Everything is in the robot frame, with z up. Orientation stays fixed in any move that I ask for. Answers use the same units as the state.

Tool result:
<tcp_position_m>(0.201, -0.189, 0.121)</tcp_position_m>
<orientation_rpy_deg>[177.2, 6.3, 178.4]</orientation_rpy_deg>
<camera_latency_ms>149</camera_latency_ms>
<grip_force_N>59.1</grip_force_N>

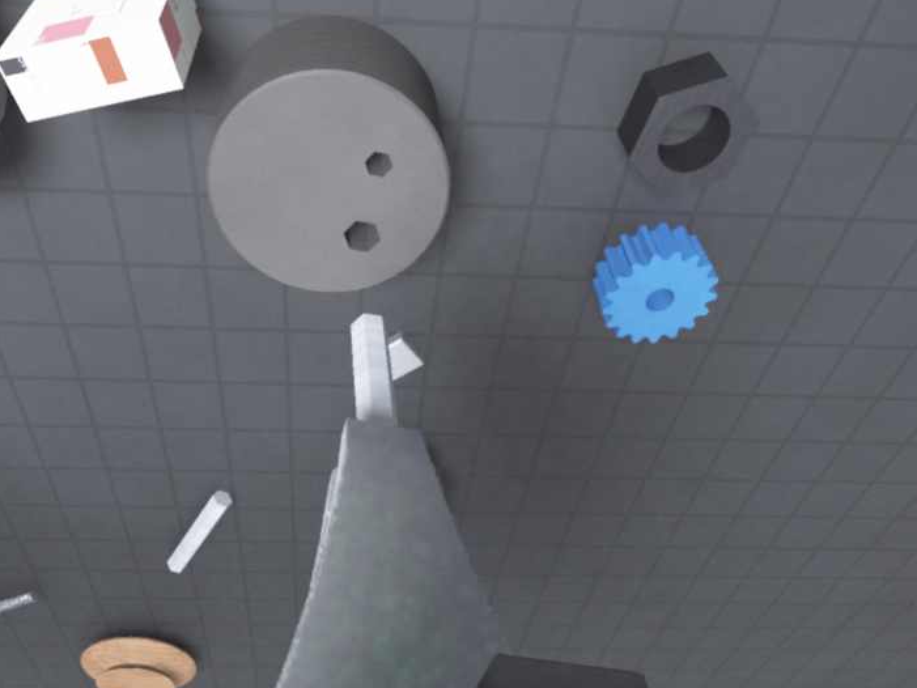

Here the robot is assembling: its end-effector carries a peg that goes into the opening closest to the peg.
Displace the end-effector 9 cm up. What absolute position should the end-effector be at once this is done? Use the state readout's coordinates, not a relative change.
(0.201, -0.189, 0.211)
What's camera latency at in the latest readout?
149 ms
